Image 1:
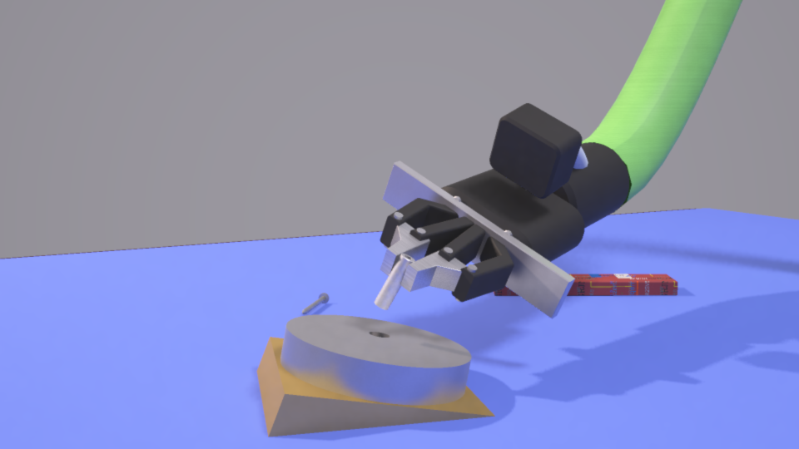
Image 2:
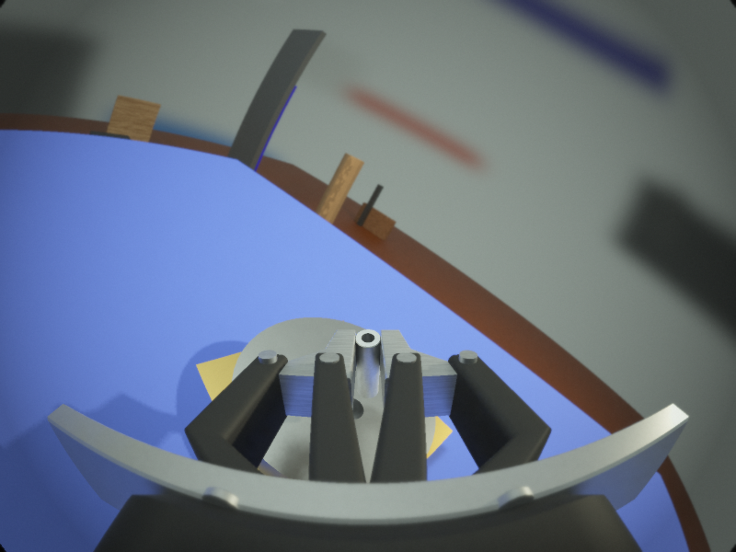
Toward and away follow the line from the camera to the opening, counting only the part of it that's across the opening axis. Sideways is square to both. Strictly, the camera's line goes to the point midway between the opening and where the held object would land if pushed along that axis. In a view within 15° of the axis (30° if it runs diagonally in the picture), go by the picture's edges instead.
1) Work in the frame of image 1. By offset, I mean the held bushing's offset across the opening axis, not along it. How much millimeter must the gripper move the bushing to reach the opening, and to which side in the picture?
1.7 mm to the right
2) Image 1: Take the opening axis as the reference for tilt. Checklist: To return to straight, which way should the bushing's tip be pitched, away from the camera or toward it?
The tip should be pitched 9° toward the camera.
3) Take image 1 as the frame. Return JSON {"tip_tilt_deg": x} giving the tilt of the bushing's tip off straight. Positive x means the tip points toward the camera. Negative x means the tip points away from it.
{"tip_tilt_deg": -9}
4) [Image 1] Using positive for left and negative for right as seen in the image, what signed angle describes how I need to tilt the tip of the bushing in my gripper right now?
-18°
